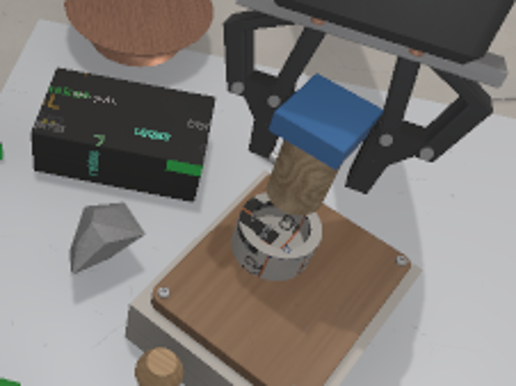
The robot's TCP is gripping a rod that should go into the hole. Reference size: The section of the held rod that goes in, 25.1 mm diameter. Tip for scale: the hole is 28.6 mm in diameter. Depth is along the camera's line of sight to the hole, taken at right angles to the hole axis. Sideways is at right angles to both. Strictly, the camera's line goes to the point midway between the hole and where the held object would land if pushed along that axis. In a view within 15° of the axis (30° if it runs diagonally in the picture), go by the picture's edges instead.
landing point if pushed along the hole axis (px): (279, 226)
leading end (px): (294, 192)
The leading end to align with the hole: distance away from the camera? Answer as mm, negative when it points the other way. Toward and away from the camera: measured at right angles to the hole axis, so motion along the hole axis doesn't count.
1.7
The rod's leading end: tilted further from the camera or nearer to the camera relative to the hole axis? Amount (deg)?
0.0°
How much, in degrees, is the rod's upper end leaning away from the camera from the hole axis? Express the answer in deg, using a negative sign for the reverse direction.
0.0
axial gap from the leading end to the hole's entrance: 24.9 mm
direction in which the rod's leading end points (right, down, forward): [-0.04, 0.54, 0.84]
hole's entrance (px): (280, 224)
